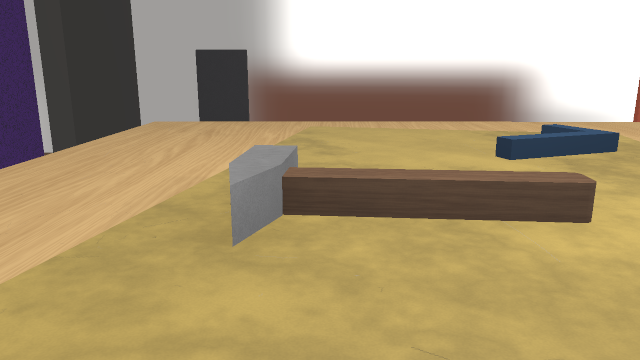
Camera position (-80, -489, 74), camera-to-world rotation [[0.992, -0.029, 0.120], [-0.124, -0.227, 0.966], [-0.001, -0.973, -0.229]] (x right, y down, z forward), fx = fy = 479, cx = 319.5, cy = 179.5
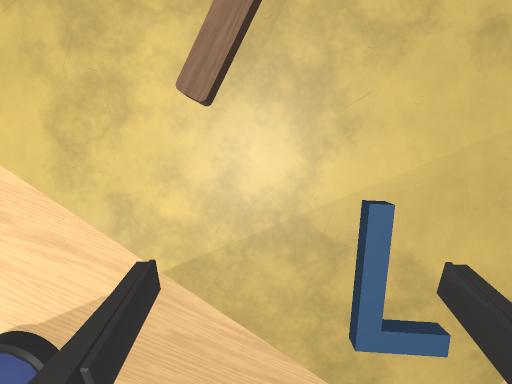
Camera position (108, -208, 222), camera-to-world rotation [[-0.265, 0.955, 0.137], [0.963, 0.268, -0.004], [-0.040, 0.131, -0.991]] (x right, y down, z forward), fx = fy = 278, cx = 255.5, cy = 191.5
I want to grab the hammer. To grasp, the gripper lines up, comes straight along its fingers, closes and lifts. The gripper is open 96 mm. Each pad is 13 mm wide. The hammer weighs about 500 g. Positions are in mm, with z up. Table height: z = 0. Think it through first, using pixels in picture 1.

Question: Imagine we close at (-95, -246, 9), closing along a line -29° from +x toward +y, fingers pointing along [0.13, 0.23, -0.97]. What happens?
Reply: Open fingertips: (158, 187) and (319, 206)
Their height above the table: 9 mm
Way in: clear.
The fingers overlap it by 20 mm from their tips.
Width at the pads: 26 mm
Once gripped, the pads press on it about 10° from head-on.
Weight: about 500 g
Center of mass: (277, 182)
The pads can hold that.
Answer: It's held firmly, and lifts cleanly.
